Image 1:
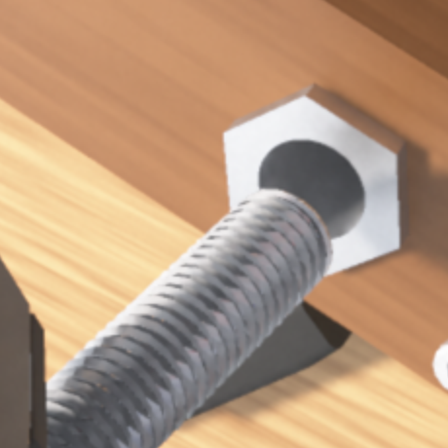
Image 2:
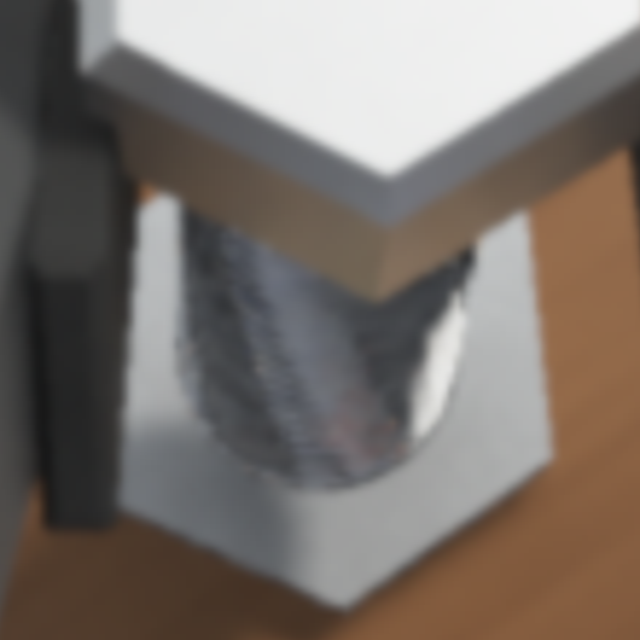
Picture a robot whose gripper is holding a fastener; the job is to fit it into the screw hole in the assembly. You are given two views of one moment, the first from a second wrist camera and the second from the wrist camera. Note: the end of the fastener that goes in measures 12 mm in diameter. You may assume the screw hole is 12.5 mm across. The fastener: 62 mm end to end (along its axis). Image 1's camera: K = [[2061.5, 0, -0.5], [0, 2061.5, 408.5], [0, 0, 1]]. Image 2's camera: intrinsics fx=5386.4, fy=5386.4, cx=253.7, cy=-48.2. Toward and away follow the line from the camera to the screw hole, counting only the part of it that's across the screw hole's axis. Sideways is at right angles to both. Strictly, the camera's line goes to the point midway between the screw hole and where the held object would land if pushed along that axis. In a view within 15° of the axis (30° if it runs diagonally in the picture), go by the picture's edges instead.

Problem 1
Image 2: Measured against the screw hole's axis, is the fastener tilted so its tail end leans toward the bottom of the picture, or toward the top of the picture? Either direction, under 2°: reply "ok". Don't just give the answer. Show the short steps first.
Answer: Tip at (313, 355)
30 mm back along its center line: (337, 162)
If it were straight, that would be at (303, 248)
The difference has a component of 86.7 px toward the top of the picture
At about 26.68 px/mm, that's 86.7 / 26.68 = 3.2 mm
Its tail end leans asin(3.2 / 30) = 6° that way, so its tip points toward the bottom of the picture
Answer: up

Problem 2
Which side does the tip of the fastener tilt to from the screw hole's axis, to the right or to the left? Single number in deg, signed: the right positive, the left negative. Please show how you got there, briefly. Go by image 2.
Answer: Tip at (313, 355)
30 mm back along its center line: (337, 162)
If it were straight, that would be at (303, 248)
The difference has a component of 34.8 px to the right
At about 26.99 px/mm, that's 34.8 / 26.99 = 1.3 mm
Its tail end leans asin(1.3 / 30) = 2° that way, so its tip points to the left
Answer: -2

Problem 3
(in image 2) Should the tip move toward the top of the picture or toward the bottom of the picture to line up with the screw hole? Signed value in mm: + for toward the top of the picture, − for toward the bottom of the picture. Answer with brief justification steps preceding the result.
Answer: Tip at (313, 355), screw hole at (318, 352)
Gap along the axis ≈ 10.6 mm
Pushed straight in, it lands at (316, 386)
Its miss has a component of 34.7 px toward the bottom of the picture
Scale that way ≈ 22.41 px/mm
Offset = 34.7 / 22.41 = 1.5 mm
Answer: 1.5

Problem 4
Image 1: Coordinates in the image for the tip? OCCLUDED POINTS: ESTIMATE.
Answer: (284, 237)

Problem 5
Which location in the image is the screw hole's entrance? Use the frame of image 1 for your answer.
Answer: (311, 190)

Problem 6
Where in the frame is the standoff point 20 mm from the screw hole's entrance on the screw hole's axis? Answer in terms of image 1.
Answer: (235, 286)

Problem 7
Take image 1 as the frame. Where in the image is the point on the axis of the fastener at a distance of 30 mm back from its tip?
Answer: (128, 390)

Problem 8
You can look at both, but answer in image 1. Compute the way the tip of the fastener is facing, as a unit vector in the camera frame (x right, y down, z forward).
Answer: [0.58, -0.54, 0.61]

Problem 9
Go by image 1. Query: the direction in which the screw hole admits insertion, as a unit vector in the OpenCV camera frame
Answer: [0.48, -0.56, 0.67]

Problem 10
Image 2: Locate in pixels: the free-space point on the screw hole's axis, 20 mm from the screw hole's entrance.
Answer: (312, 287)

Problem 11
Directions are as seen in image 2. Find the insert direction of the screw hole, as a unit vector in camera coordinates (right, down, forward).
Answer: [0.02, 0.20, 0.98]

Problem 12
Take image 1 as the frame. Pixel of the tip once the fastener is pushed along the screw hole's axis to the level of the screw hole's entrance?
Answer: (323, 187)

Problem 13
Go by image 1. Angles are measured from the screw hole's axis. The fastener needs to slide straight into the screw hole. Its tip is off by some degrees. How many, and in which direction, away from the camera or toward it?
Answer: 4 degrees, toward the camera.

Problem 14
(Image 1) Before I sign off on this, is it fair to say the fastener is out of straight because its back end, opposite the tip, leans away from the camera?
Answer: Yes
